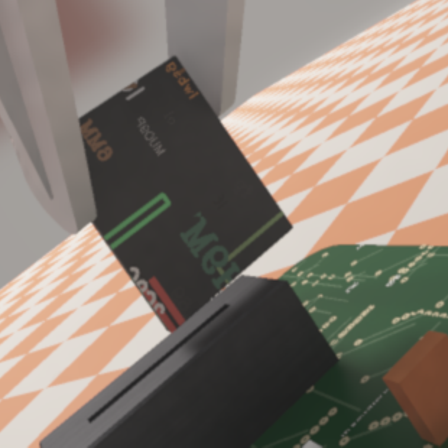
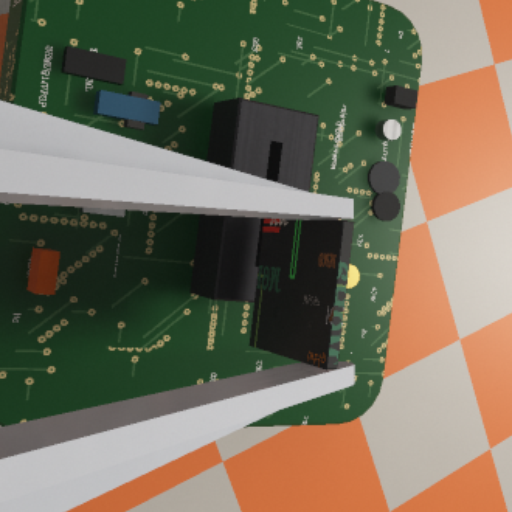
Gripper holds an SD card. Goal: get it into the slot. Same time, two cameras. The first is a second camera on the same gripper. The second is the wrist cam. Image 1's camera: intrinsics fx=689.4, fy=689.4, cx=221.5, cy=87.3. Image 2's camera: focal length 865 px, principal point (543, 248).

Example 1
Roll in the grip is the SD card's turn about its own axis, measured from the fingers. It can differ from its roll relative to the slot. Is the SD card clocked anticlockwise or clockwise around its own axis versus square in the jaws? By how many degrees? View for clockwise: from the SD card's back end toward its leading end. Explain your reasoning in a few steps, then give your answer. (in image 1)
Across its leading end, its midline runs from (169, 333) to (291, 228)
Square in the fingers, that would run from (172, 334) to (287, 228)
So it's rolled about 6° clockwise
Final answer: 6 deg clockwise

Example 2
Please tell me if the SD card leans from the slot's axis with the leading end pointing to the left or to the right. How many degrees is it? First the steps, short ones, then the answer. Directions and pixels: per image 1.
Leading end at (233, 278)
30 mm back along its center line: (116, 109)
If it were straight, that would be at (120, 107)
The difference has a component of 4.8 px to the left
At about 6.93 px/mm, that's 4.8 / 6.93 = 0.7 mm
Its back end leans asin(0.7 / 30) = 1° that way, so its leading end points to the right
Final answer: 1 deg right

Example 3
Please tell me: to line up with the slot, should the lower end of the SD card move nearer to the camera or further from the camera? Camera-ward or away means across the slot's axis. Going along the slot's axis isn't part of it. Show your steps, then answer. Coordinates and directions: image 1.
Image 1: leading end at (233, 278), slot at (161, 359)
Image 2: leading end at (261, 282), slot at (268, 204)
Let g be the gap along the axis, d the offset away from image 1's camera, and s the offset to the right in image 1
s ≈ 14.6 mm
In image 1 it looks 2.9 mm out along the axis: 0.96 g + 0.28 d - 0.02 s = 2.9
In image 2 it looks -0.7 mm out along the axis: 0.38 g + 0.89 d - 0.27 s = -0.7
Solving: g = 2.6 mm, d = 2.5 mm
Final answer: nearer

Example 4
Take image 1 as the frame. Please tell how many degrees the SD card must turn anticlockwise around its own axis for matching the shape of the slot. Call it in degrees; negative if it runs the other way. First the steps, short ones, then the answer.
Across its leading end, its midline runs from (169, 333) to (291, 228)
Matched to the slot, that would run from (169, 333) to (291, 228)
So it's rolled about 0°
Final answer: 0
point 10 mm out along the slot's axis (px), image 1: (122, 300)
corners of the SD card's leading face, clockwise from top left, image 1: (167, 332), (288, 228), (294, 228), (171, 334)
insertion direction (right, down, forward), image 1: [0.55, 0.84, 0.02]
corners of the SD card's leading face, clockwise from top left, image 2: (263, 218), (274, 219), (259, 345), (248, 345)
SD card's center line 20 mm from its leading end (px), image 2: (307, 289)
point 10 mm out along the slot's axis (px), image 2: (290, 205)
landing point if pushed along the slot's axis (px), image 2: (256, 280)
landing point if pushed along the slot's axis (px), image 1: (243, 293)

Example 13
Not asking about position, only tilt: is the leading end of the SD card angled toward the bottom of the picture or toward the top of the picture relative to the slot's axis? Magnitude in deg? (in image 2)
1 deg down
